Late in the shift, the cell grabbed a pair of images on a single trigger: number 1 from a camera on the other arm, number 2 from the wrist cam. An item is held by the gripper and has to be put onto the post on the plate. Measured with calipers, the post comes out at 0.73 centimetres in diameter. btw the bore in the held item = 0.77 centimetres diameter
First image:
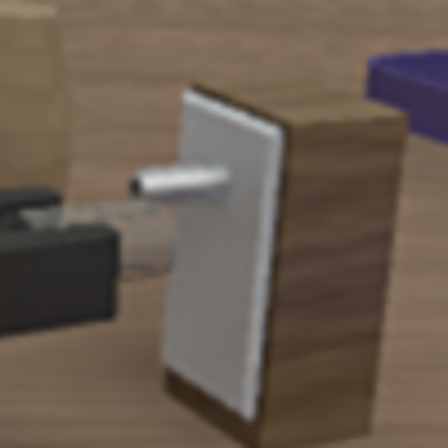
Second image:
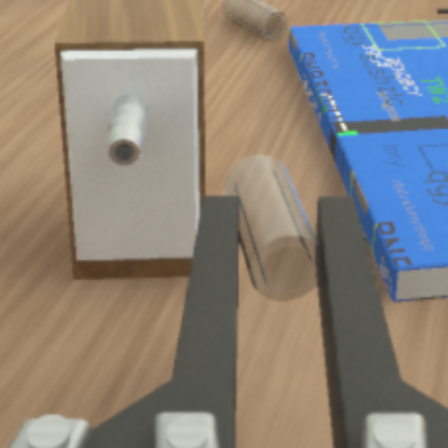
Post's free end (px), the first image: (135, 190)
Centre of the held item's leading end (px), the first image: (153, 239)
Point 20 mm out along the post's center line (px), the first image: (28, 200)
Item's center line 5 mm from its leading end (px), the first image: (127, 241)
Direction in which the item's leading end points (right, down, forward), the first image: [0.79, -0.04, 0.62]
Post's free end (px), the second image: (124, 152)
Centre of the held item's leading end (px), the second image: (256, 183)
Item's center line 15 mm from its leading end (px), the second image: (273, 230)
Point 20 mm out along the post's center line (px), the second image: (114, 216)
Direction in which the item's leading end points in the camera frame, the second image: [-0.18, -0.32, 0.93]
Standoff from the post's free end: 12 mm
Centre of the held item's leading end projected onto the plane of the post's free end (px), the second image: (253, 148)
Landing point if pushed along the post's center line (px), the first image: (219, 231)
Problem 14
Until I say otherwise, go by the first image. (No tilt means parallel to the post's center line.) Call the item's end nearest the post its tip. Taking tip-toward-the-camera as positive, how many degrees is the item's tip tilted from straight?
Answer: -8 degrees
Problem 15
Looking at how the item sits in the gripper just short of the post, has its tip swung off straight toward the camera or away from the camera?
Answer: Its tip has swung 8° away from the camera.
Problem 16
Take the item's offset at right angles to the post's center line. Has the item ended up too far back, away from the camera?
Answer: No
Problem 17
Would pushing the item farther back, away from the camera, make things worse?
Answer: No
